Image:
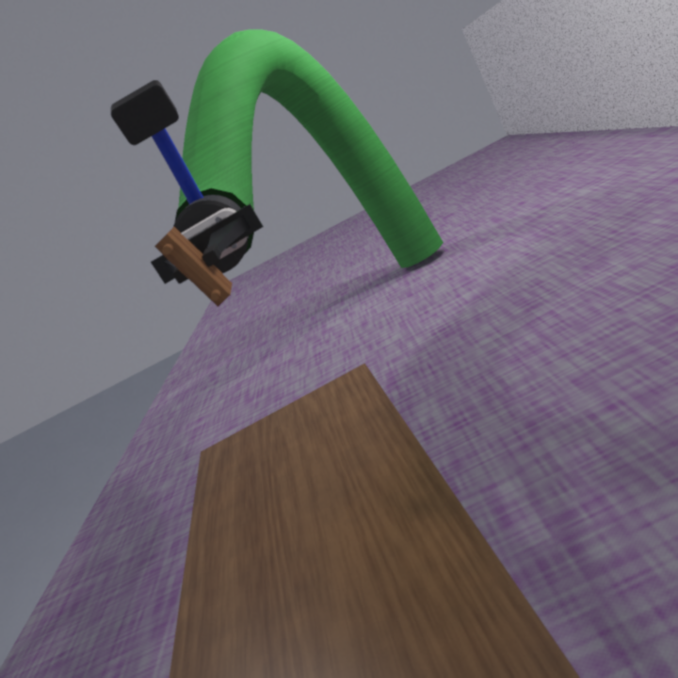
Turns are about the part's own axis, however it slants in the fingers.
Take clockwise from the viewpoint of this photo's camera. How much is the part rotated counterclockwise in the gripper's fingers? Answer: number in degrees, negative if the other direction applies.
14.2
